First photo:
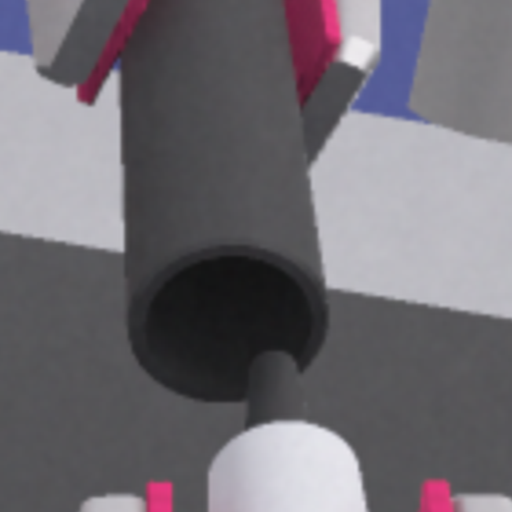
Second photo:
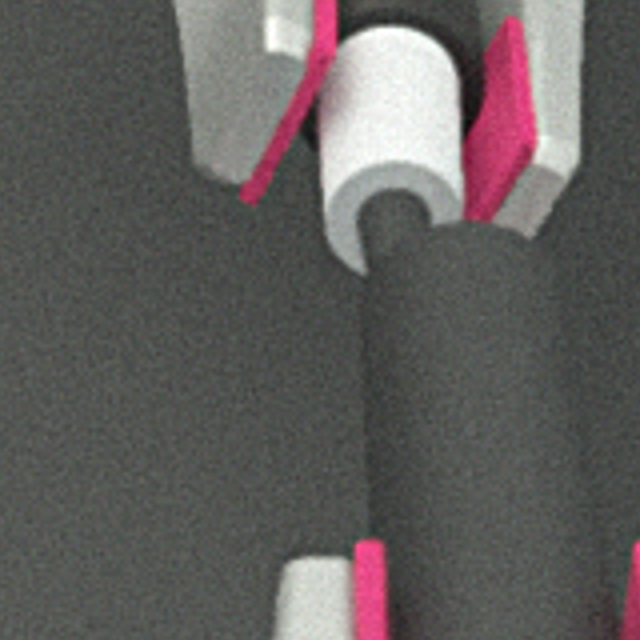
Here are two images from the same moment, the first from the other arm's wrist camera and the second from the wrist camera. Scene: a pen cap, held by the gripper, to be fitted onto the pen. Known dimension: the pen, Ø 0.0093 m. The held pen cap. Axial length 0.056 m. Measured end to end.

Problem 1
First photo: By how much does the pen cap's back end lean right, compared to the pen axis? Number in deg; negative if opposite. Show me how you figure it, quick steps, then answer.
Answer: Leading end at (228, 326)
30 mm back along its center line: (204, 63)
If it were straight, that would be at (209, 66)
The difference has a component of 4.9 px left
At about 14.66 px/mm, that's 4.9 / 14.66 = 0.3 mm
Its back end leans asin(0.3 / 30) = 1° that way, so its leading end points right
Answer: -1
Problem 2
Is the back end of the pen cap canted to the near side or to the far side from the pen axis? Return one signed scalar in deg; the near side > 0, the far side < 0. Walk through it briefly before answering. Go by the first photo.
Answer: Leading end at (228, 326)
30 mm back along its center line: (204, 63)
If it were straight, that would be at (209, 66)
The difference has a component of 2.8 px to the near side
At about 13.25 px/mm, that's 2.8 / 13.25 = 0.2 mm
Its back end leans asin(0.2 / 30) = 0° that way
Answer: 0
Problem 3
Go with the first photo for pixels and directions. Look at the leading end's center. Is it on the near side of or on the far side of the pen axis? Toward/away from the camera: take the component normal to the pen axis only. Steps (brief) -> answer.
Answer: The first photo: leading end at (228, 326), pen at (273, 370)
The second photo: leading end at (461, 307), pen at (398, 316)
Let g be the gap along the axis, d the offset away from the first photo's camera, and s the offset to the right in the first photo
s ≈ -2.4 mm
In the first photo it looks 2.8 mm out along the axis: 0.61 g - 0.79 d - 0.01 s = 2.8
In the second photo it looks -0.3 mm out along the axis: 0.57 g + 0.66 d - 0.49 s = -0.3
Solving: g = 0.8 mm, d = -2.9 mm
Answer: near side
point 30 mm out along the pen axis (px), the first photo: (247, 105)
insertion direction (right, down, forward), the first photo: [-0.01, 0.71, -0.71]
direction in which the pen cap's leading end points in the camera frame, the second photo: [0.01, -0.73, 0.69]
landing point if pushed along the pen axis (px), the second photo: (460, 299)
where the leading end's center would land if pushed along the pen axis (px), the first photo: (228, 334)
